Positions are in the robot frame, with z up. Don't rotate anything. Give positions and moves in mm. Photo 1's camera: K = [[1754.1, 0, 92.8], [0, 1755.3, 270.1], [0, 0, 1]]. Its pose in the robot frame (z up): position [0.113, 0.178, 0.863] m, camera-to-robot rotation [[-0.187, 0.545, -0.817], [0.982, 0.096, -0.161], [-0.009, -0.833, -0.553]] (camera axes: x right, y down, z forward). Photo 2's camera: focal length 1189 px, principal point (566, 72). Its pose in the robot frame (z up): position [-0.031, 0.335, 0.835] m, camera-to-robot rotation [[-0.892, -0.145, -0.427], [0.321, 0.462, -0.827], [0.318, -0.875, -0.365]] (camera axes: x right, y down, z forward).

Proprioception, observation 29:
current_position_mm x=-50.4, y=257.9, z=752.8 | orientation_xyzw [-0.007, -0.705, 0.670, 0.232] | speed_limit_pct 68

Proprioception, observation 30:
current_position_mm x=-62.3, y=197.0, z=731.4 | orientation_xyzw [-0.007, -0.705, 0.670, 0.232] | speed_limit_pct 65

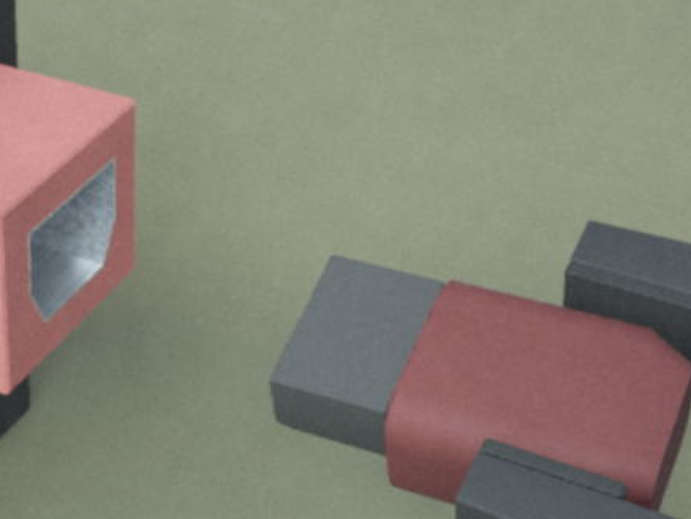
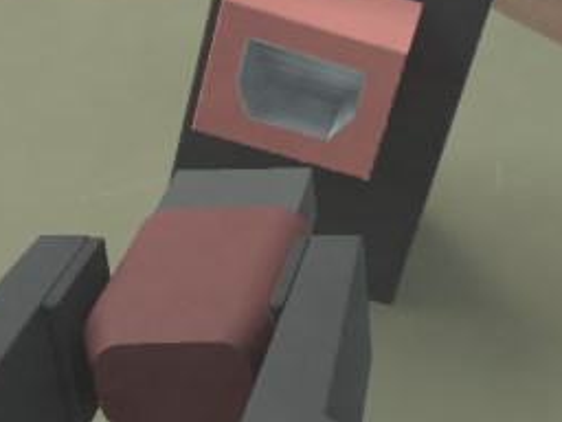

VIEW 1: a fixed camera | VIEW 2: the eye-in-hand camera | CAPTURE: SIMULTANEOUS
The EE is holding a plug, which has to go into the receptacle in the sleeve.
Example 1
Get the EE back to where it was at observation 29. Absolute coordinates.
x=-50.4, y=257.9, z=752.8
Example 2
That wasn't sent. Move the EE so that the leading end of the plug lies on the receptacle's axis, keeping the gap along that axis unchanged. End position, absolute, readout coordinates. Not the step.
x=-61.9, y=196.9, z=737.0
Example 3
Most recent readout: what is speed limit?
65%
